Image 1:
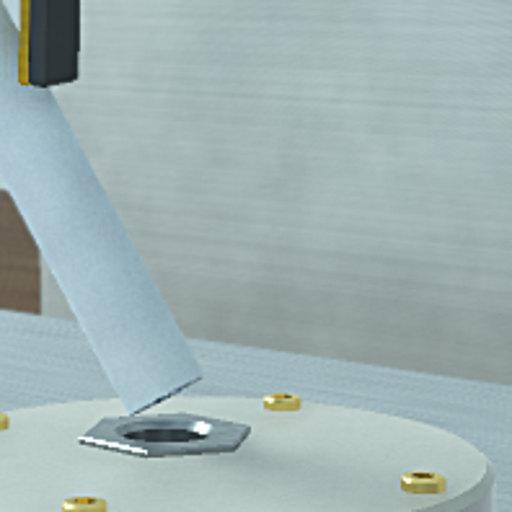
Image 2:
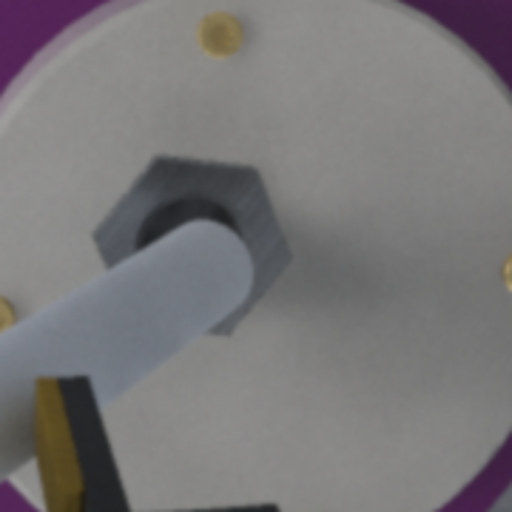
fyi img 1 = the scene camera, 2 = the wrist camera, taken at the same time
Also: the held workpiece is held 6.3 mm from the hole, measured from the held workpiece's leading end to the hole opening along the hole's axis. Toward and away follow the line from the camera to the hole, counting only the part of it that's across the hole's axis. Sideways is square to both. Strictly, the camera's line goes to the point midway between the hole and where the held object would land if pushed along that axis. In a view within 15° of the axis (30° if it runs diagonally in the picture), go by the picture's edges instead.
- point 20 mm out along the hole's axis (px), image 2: (210, 283)
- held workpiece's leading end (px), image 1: (167, 396)

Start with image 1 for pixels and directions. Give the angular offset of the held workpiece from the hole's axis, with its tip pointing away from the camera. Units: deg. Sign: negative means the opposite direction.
-16

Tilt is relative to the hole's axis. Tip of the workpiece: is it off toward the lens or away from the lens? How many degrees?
Toward the lens, 16°
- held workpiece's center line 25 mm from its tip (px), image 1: (96, 265)

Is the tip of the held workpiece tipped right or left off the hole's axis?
right
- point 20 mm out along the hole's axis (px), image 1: (165, 313)
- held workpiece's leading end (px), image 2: (207, 268)
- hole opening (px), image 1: (165, 430)
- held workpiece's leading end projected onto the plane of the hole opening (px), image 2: (202, 257)
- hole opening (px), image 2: (193, 248)
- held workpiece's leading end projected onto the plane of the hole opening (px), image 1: (167, 433)
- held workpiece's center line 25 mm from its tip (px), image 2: (125, 323)

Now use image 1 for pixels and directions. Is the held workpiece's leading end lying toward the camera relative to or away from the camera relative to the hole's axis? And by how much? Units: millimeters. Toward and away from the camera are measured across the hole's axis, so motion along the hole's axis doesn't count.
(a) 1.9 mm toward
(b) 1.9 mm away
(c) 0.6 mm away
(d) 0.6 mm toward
a

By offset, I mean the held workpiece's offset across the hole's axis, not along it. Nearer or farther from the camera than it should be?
nearer
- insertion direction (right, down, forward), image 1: [0.01, 0.99, 0.16]
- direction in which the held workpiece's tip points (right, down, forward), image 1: [0.47, 0.88, -0.13]

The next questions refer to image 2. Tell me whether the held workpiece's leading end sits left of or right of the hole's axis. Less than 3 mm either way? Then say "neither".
neither
